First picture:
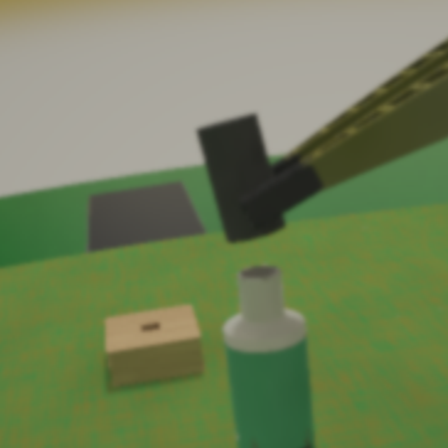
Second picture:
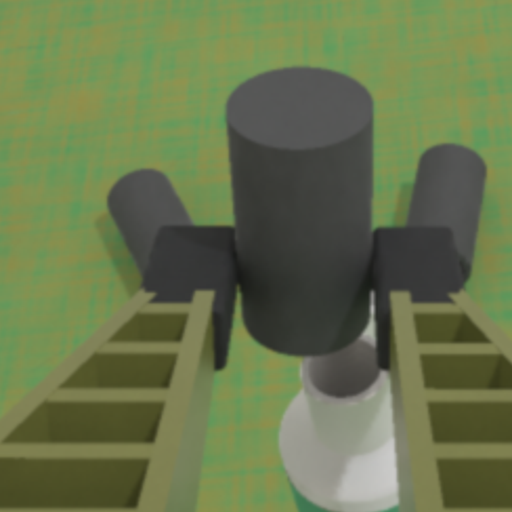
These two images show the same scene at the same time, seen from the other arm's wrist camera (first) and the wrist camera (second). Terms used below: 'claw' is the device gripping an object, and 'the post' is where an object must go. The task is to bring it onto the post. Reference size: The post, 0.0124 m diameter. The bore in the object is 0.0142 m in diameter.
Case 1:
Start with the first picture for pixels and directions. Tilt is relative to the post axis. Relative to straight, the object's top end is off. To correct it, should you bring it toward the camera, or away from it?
toward

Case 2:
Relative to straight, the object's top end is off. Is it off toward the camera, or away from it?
away

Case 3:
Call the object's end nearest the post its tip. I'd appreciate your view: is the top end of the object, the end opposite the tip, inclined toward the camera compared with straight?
No

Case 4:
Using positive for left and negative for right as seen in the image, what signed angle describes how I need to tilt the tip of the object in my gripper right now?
10°

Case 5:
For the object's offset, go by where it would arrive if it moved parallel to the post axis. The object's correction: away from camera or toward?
Away from the camera.

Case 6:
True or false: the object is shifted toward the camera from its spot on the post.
True

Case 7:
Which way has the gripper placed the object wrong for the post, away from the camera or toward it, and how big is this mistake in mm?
Toward the camera, 3.4 mm.
